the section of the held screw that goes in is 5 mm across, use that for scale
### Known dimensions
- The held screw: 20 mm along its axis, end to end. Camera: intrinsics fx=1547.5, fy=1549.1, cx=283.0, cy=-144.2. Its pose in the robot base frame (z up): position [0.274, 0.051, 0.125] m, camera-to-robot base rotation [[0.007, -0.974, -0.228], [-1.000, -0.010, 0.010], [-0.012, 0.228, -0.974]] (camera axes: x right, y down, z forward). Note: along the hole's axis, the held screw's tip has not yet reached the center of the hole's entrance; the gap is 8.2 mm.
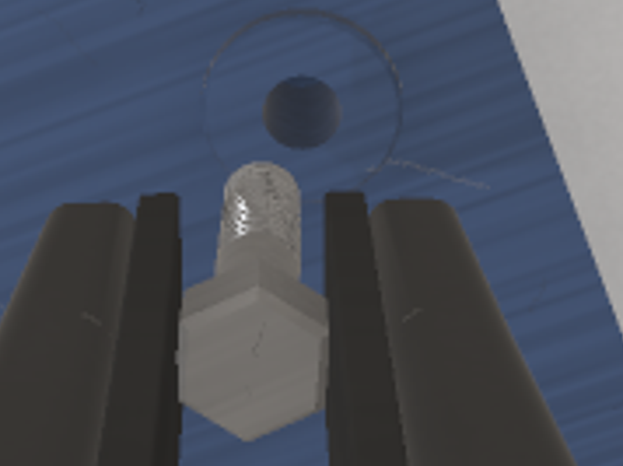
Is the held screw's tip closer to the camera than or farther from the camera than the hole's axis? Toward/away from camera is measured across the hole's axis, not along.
farther

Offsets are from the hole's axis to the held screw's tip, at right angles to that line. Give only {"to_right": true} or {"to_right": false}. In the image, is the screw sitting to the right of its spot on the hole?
{"to_right": false}

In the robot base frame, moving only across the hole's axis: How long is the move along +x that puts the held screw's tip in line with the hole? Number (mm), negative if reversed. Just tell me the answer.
2.3

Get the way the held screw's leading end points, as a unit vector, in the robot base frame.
[0.00, 0.00, -1.00]

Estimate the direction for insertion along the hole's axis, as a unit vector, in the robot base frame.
[0.00, 0.00, -1.00]

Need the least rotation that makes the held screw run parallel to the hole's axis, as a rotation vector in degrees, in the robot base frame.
[0, 0, 0]

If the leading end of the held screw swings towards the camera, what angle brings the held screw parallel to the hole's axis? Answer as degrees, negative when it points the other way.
0

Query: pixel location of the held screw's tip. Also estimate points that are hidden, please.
(262, 196)

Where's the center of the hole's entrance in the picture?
(301, 113)

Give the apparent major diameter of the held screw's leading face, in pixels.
75 px

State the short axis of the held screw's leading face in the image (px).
69 px

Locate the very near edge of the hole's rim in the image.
(303, 76)

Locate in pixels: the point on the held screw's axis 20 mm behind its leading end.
(252, 368)

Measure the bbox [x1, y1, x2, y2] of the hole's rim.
[262, 76, 341, 149]

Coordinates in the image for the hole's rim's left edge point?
(262, 111)

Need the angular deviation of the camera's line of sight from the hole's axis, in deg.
23°

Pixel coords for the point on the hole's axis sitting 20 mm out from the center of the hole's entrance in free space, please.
(301, 251)

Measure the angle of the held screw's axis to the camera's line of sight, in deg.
26°

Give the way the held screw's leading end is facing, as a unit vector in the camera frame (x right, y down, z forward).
[0.01, -0.23, 0.97]

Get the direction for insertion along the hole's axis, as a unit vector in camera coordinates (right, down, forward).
[0.01, -0.23, 0.97]

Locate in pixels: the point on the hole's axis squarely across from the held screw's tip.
(301, 163)

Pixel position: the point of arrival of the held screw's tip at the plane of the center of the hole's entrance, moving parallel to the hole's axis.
(265, 143)

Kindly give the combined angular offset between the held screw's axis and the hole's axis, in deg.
0°
